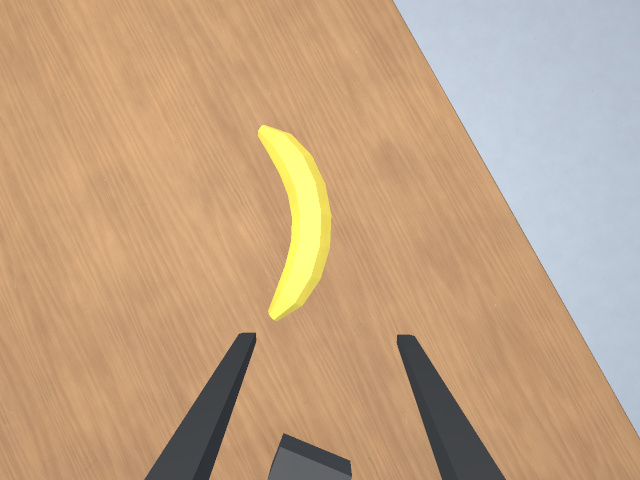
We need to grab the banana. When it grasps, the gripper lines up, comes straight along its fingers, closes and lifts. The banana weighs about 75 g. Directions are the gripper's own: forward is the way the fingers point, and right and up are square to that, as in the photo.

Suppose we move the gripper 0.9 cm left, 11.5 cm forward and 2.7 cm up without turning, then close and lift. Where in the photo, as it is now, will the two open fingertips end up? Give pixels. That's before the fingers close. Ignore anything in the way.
(276, 221) and (356, 221)

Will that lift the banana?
Yes

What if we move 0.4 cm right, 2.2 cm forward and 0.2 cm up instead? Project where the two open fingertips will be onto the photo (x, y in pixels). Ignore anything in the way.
(273, 309) and (395, 310)

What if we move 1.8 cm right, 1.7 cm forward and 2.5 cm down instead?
(300, 359) and (420, 360)

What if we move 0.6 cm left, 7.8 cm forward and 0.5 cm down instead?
(272, 276) and (363, 277)

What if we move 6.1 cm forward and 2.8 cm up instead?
(275, 240) and (378, 240)

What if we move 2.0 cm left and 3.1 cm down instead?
(219, 391) and (350, 393)

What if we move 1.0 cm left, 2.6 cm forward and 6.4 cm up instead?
(240, 187) and (373, 187)
